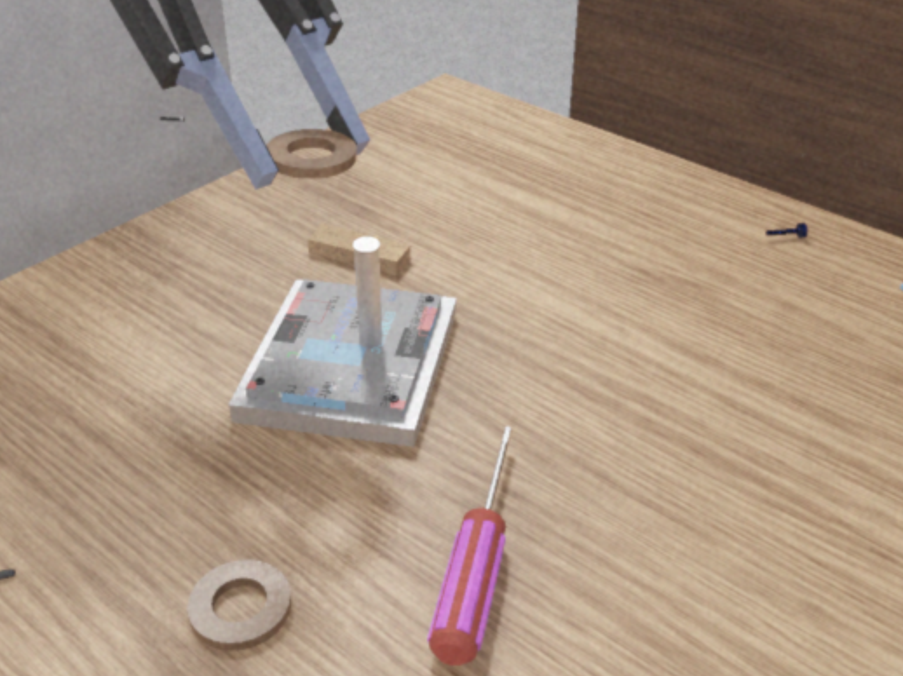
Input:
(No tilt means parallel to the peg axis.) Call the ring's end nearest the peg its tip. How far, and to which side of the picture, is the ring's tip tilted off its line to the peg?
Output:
2° to the left

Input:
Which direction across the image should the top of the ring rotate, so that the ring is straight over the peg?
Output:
Left

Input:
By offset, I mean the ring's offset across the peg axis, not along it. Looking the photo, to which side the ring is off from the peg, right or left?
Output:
Left

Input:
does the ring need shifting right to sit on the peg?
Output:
yes
